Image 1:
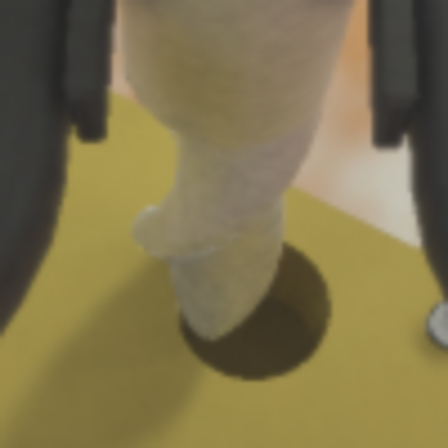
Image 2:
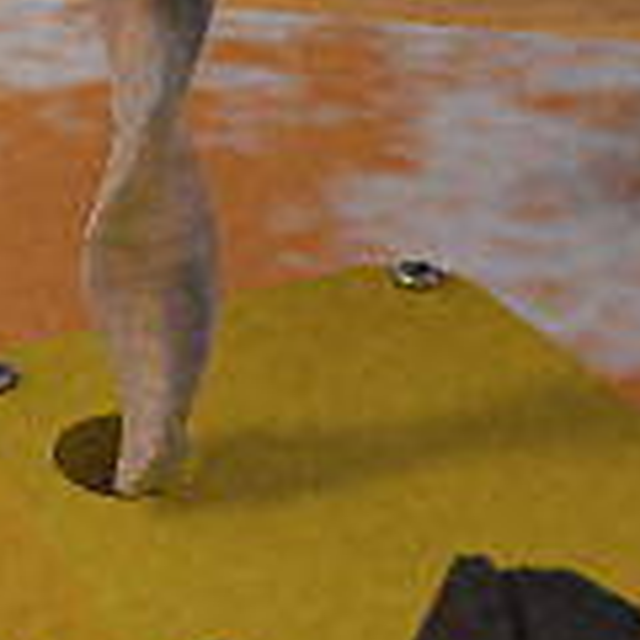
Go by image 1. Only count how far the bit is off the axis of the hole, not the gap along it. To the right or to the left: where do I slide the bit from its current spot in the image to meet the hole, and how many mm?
To the right, 5 mm

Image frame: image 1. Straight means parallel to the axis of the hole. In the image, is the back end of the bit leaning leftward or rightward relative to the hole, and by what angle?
Rightward, 3°

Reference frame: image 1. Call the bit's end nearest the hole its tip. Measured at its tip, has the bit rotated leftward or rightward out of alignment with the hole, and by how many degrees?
Leftward, 3°

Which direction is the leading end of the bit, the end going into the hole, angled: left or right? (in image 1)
left

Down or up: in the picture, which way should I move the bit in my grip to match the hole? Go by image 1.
down
